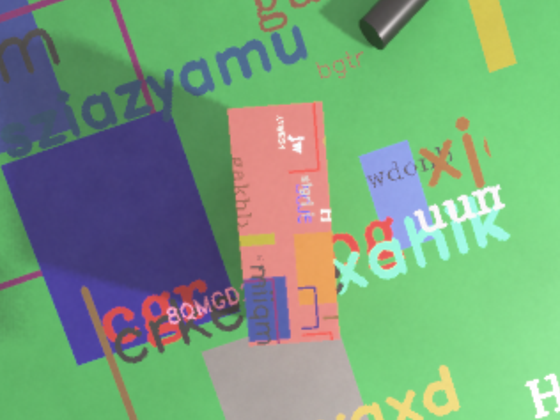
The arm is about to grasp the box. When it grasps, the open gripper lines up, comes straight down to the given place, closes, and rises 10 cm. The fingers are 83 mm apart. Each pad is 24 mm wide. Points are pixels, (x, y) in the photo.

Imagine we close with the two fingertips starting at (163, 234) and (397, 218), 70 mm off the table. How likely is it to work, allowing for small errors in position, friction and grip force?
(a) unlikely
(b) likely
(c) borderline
c
